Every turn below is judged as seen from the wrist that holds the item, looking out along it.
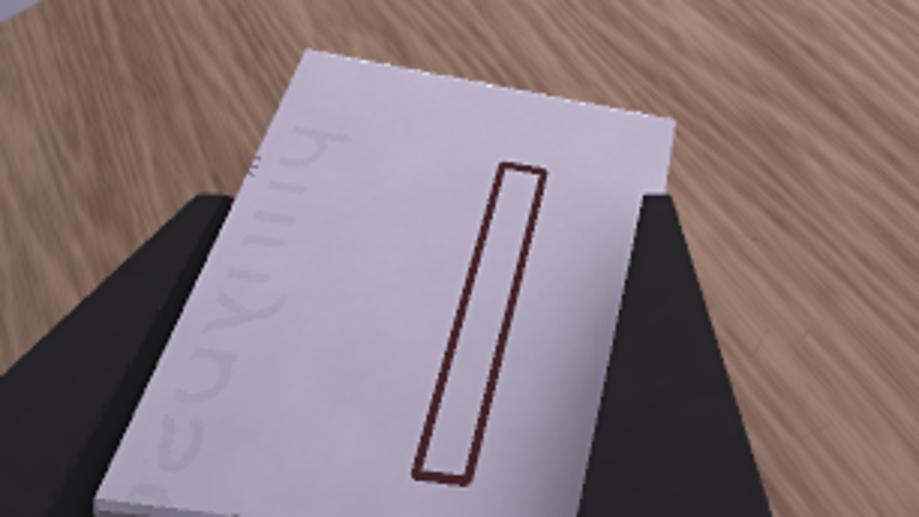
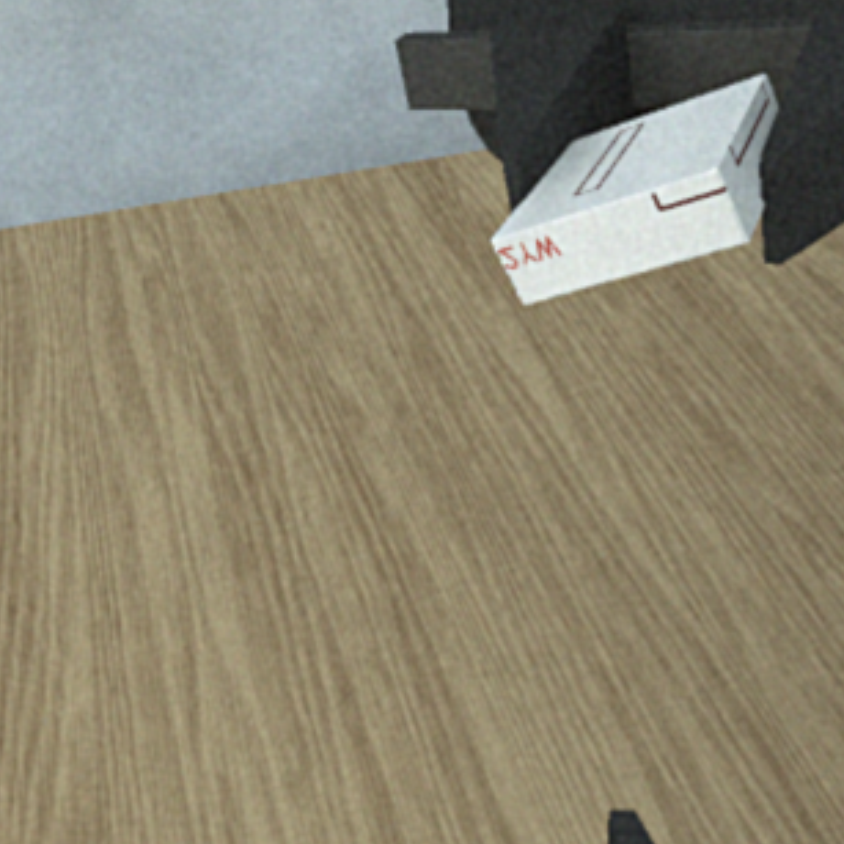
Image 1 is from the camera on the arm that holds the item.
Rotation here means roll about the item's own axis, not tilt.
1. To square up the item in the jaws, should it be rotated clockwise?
No
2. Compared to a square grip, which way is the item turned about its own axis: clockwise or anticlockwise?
Clockwise
